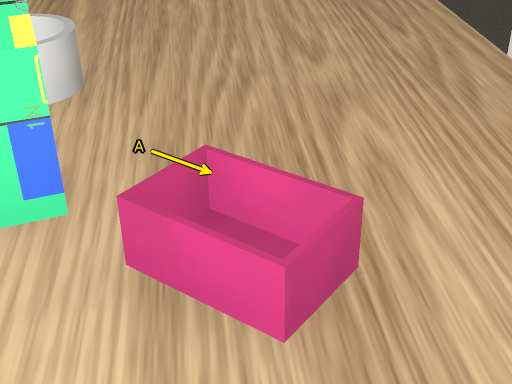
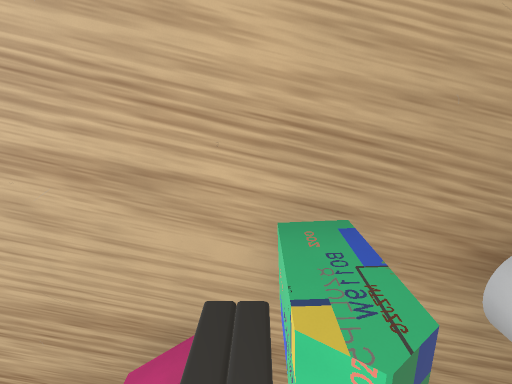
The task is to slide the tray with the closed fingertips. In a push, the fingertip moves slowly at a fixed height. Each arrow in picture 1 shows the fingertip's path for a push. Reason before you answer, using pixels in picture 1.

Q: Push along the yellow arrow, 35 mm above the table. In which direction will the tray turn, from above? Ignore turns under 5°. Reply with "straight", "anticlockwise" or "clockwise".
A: Center of mass: (240, 239)
Path: (152, 151) to (209, 172)
Looking along the push, its line passes 18 mm left of the center of mass.
Pushing on the left turns it clockwise.
Answer: clockwise
